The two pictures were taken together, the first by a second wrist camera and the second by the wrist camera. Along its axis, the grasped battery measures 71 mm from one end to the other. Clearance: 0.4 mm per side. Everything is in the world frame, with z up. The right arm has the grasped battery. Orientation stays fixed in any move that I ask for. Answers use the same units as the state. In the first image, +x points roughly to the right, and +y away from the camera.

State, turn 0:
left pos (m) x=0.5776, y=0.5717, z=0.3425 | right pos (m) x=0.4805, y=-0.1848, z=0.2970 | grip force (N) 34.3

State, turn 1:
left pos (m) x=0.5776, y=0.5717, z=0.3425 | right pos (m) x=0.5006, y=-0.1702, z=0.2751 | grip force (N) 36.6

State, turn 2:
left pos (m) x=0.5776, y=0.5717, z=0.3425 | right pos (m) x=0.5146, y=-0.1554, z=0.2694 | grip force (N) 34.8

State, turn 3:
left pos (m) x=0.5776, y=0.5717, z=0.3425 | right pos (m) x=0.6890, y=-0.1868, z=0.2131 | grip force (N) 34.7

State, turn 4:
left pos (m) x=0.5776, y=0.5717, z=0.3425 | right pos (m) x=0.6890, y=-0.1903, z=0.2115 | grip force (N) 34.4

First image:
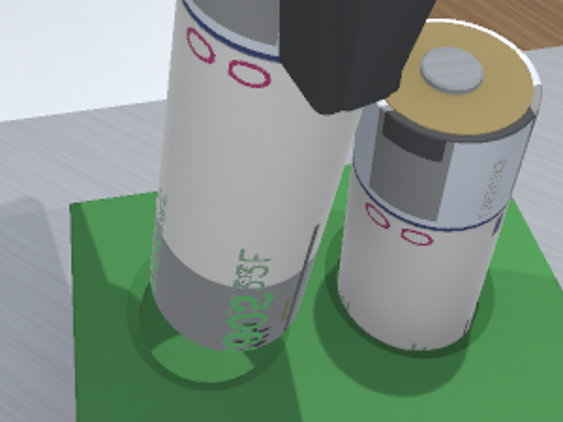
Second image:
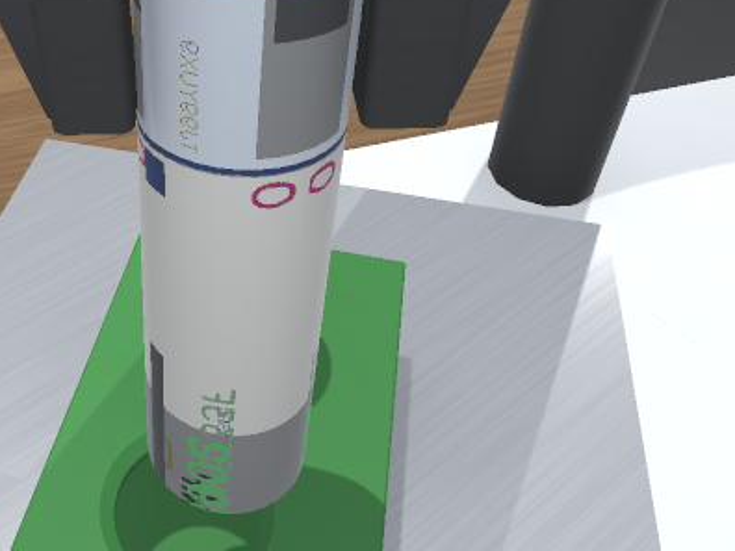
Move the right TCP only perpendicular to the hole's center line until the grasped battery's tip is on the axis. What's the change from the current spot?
x=-0.0022, y=0.0056, z=0.0000

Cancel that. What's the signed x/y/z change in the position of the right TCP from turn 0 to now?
x=0.2085, y=-0.0055, z=-0.0855

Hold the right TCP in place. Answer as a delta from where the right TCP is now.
x=0.0000, y=0.0000, z=0.0000

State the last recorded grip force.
34.4 N
